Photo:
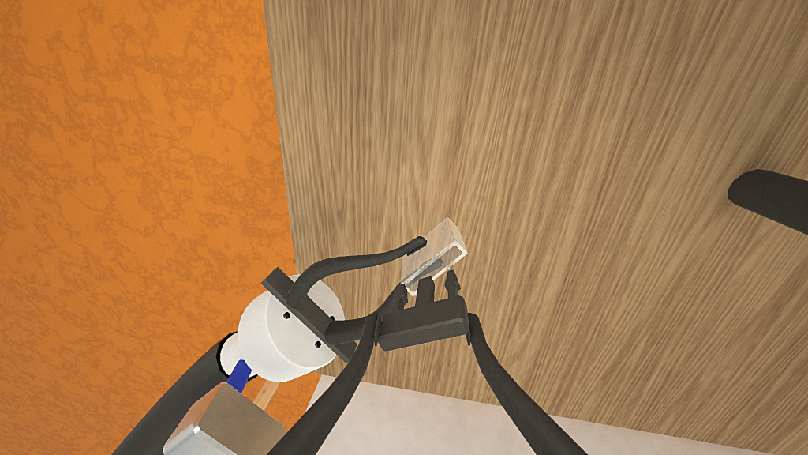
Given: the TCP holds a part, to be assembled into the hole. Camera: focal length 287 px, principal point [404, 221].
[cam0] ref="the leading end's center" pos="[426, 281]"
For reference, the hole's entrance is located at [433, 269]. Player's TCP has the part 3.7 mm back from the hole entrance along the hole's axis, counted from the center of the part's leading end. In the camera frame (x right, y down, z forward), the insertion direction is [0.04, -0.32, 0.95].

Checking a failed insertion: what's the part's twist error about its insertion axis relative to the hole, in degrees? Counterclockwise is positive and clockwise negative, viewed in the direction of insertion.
-21°
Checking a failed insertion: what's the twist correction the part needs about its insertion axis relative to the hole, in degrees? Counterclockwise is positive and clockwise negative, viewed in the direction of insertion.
21°
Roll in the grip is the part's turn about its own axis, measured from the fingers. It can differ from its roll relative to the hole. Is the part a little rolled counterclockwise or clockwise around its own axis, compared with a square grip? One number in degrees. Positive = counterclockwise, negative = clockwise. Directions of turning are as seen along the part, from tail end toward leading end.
20
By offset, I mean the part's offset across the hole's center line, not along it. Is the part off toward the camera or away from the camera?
away from the camera
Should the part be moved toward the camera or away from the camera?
toward the camera
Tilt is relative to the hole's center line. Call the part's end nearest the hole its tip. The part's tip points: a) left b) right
b
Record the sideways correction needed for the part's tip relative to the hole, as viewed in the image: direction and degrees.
Left, 6°
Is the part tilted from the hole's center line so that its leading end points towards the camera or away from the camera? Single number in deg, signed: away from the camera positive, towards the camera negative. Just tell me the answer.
-3
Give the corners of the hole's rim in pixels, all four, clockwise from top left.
[405, 285], [454, 244], [462, 253], [413, 292]
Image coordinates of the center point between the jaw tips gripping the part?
[421, 316]
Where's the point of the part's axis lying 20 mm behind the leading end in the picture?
[424, 305]
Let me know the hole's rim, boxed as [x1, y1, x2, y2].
[405, 244, 462, 292]
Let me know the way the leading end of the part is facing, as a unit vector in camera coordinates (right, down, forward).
[0.13, -0.38, 0.91]
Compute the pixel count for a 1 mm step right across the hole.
1.8
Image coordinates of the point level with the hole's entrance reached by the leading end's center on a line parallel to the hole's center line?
[426, 278]
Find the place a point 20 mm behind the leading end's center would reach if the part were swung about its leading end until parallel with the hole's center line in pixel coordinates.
[428, 303]
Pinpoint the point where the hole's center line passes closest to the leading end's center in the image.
[433, 272]
